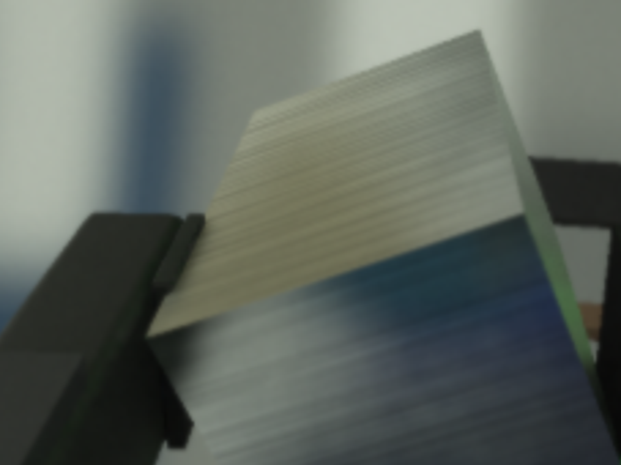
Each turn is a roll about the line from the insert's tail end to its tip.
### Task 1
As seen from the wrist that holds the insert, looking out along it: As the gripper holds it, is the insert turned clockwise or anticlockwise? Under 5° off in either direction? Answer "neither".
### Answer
Anticlockwise
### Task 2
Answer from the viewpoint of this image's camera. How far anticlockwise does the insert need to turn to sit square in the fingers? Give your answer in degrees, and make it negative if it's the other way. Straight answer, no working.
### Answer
-22
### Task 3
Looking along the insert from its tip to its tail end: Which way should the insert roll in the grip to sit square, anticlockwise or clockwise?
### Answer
Anticlockwise
